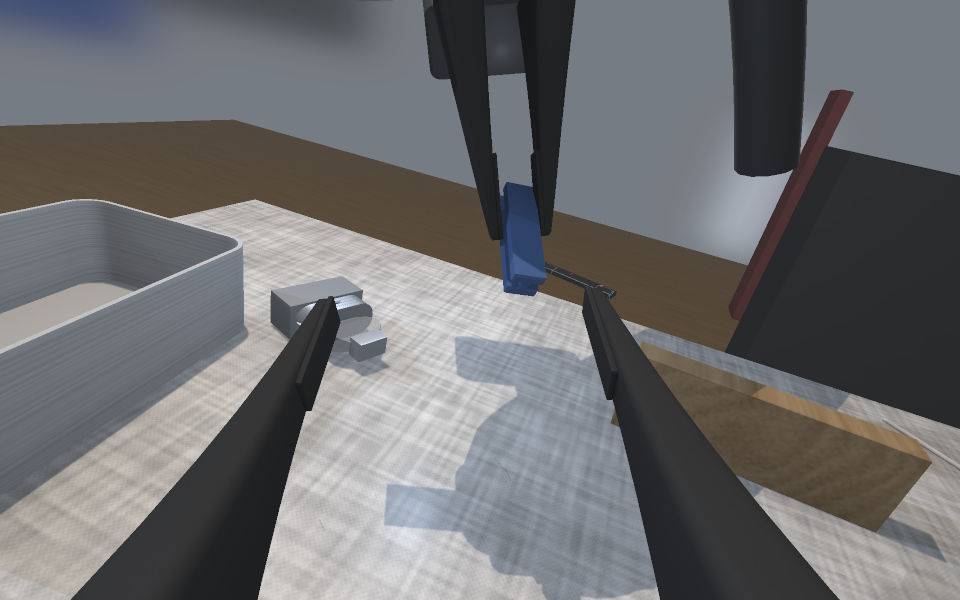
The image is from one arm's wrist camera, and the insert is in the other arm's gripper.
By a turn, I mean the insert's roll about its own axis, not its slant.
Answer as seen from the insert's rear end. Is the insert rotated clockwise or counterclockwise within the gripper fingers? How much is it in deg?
15° counterclockwise

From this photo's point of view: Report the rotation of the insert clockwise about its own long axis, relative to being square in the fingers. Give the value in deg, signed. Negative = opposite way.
15

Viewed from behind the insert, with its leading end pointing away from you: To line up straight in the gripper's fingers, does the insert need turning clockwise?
Yes

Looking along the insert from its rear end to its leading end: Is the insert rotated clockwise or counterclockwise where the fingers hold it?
Counterclockwise
